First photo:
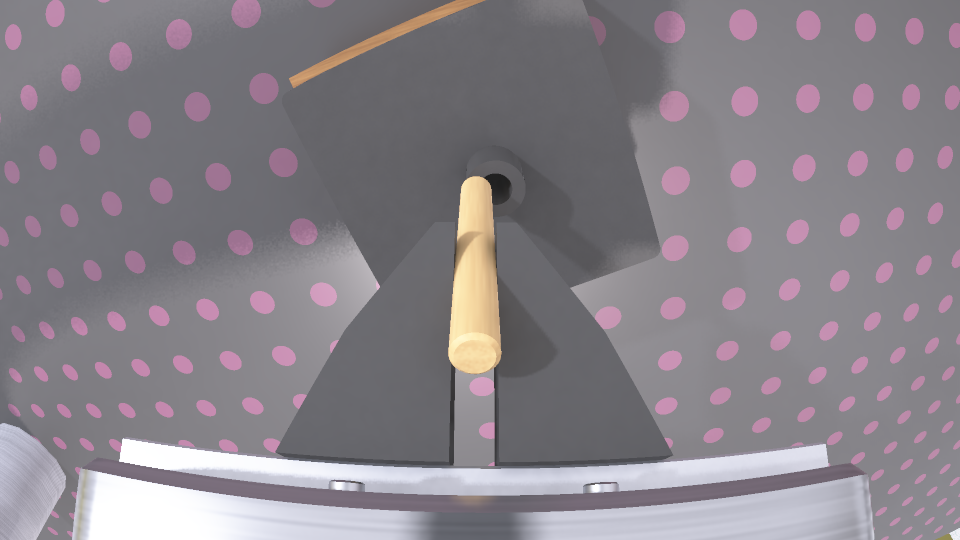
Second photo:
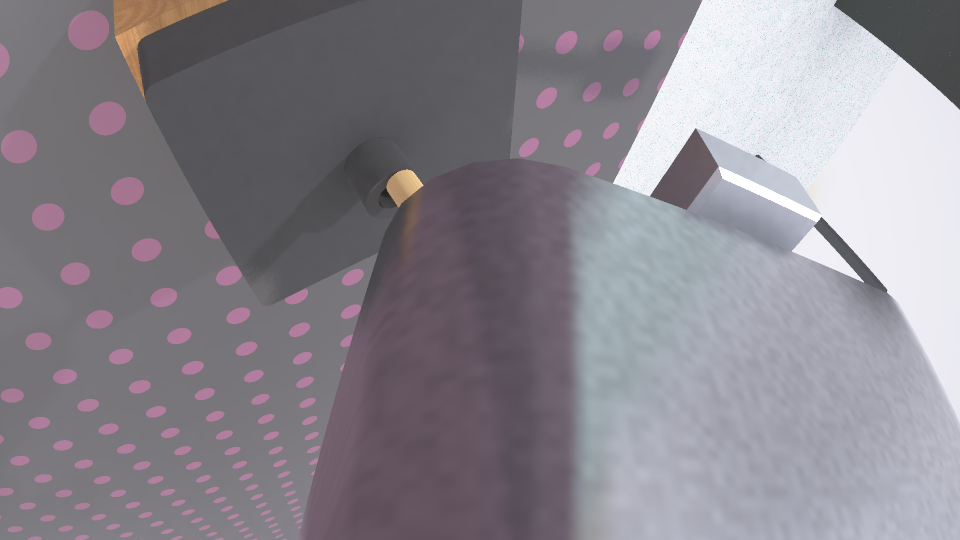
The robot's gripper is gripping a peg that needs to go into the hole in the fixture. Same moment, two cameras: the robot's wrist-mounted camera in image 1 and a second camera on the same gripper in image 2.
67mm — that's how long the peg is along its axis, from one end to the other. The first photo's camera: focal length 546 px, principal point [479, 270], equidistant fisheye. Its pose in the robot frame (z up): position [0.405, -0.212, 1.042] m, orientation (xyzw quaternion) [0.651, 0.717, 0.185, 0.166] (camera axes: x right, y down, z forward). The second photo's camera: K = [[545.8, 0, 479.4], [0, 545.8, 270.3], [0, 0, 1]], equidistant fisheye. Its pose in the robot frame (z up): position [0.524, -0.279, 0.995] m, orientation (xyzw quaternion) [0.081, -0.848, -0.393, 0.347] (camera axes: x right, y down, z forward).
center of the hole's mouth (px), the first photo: [495, 189]
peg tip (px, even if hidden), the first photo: [476, 189]
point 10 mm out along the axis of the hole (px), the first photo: [496, 204]
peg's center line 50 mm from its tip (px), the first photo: [475, 293]
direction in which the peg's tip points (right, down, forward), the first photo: [0.00, -0.48, 0.88]
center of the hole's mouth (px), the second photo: [394, 195]
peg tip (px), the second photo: [399, 180]
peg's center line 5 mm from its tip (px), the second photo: [409, 194]
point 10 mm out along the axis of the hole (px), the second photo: [413, 223]
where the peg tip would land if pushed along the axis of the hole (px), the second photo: [399, 179]
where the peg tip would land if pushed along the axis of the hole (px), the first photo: [476, 189]
